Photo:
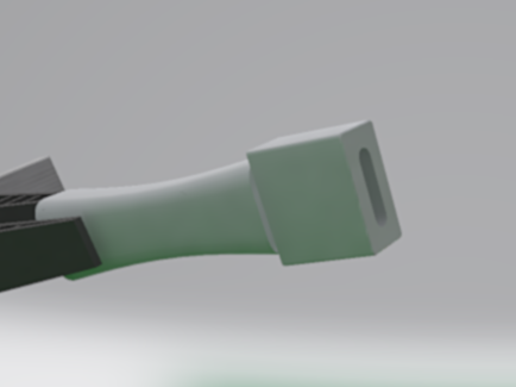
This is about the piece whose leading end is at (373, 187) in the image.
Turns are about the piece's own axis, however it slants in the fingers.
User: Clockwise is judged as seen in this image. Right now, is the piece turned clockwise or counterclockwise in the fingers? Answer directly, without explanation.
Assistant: clockwise
